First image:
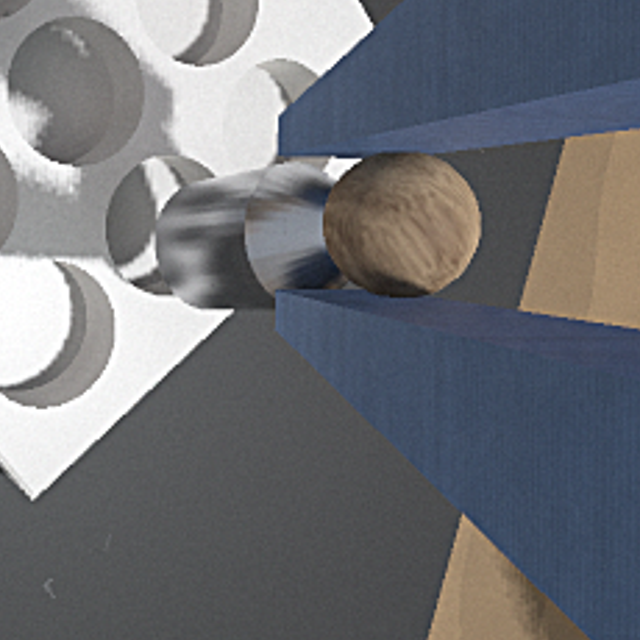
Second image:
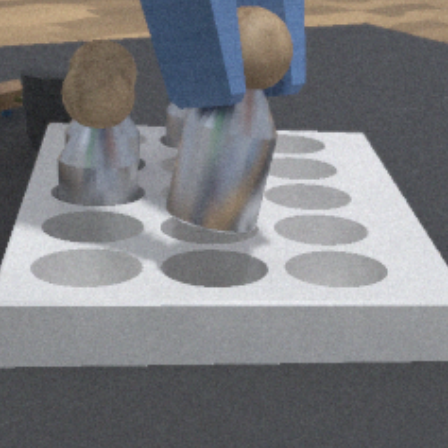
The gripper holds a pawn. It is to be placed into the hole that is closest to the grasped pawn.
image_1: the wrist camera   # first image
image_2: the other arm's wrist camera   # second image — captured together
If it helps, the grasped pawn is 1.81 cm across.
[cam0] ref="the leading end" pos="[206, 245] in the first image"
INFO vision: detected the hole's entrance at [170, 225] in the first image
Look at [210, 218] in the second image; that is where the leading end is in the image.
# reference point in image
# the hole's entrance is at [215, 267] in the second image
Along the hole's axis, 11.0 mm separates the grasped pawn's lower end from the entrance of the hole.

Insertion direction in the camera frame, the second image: [-0.09, 0.95, 0.30]
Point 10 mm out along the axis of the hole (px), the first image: [203, 230]

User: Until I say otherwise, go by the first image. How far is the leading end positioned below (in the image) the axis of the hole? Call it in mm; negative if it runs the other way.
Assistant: 2.1

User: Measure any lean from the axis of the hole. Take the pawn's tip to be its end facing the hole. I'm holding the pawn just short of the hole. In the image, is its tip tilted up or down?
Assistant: Down

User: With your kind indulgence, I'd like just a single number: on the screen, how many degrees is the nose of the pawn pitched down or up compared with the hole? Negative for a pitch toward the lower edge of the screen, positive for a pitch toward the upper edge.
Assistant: -10°
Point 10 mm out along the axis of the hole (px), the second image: [216, 221]
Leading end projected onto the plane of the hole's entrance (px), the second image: [208, 270]
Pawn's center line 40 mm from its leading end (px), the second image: [256, 21]

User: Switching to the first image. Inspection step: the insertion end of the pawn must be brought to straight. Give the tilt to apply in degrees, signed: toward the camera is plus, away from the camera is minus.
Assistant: -6°

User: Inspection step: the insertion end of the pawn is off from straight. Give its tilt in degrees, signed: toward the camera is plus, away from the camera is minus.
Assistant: 6°
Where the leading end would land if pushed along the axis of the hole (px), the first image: [169, 239]
